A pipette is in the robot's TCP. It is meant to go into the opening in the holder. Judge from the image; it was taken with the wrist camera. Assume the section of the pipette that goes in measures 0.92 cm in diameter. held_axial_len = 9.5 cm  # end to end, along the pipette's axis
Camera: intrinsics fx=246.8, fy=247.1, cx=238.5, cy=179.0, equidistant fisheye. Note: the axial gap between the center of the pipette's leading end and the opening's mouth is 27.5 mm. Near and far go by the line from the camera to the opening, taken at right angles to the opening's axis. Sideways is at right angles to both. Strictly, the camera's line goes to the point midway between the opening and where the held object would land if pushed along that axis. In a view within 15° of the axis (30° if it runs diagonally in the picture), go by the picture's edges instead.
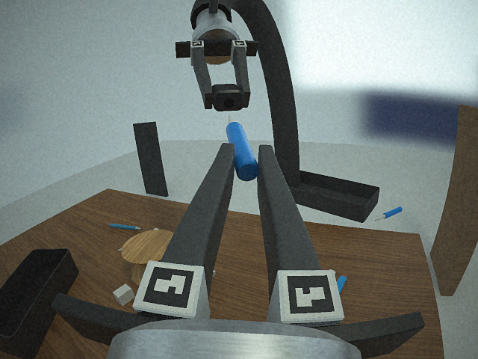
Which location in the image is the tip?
(229, 115)

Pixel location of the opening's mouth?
(229, 103)

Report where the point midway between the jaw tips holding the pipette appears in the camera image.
(246, 160)

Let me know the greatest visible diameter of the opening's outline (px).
11

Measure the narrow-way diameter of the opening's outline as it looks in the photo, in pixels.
10

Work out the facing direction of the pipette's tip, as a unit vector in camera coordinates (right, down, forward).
[-0.14, -0.56, 0.81]

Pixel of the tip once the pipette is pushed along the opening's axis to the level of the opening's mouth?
(225, 107)

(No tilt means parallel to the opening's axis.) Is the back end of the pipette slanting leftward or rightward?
It slants leftward.

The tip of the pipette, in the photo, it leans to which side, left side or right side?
right

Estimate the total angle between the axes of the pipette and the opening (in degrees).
3
